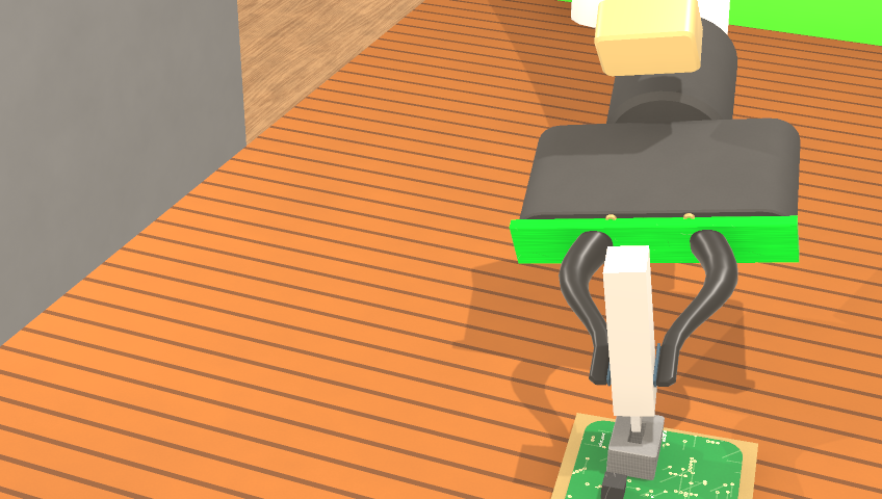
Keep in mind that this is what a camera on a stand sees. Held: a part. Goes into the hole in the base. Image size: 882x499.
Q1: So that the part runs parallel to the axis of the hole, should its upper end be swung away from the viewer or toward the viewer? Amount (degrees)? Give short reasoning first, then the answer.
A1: Tip at [637, 423]
50 mm back along its center line: [630, 318]
If it were straight, that would be at [648, 321]
The difference has a component of 1.9 px away from the viewer
At about 1.35 px/mm, that's 1.9 / 1.35 = 1.4 mm
Its upper end leans asin(1.4 / 50) = 2° that way, so its tip points toward the viewer
Answer: Toward, 2°
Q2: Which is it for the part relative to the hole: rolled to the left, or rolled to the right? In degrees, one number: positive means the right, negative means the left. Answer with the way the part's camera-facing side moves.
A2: +4
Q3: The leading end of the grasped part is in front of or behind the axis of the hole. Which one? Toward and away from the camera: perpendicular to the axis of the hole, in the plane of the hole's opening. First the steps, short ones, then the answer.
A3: Tip at [637, 423], hole at [637, 432]
Gap along the axis ≈ 2.3 mm
Pushed straight in, it lands at [636, 427]
Its miss has a component of 4.2 px away from the viewer
Scale that way ≈ 1.47 px/mm
Offset = 4.2 / 1.47 = 2.9 mm
Answer: Behind
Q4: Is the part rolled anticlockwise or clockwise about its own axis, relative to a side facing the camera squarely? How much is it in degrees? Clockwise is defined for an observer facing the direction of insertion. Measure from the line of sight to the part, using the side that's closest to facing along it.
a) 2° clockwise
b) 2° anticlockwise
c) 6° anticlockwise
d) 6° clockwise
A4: d
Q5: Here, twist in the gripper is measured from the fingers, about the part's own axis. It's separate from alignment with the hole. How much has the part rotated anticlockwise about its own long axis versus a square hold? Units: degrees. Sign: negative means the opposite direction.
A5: +4
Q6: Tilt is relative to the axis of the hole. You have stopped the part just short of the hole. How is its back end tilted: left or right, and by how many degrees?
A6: Left, 8°
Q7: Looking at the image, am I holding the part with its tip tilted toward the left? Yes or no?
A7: No
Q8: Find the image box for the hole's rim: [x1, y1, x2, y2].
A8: [627, 420, 645, 443]
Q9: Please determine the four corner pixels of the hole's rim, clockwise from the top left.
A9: [632, 420], [645, 422], [641, 443], [627, 441]
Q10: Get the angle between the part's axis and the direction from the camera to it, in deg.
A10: 55°
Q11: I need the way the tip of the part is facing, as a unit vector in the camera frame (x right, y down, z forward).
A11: [0.12, 0.89, 0.44]
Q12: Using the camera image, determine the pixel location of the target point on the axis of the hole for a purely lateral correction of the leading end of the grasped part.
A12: [637, 427]
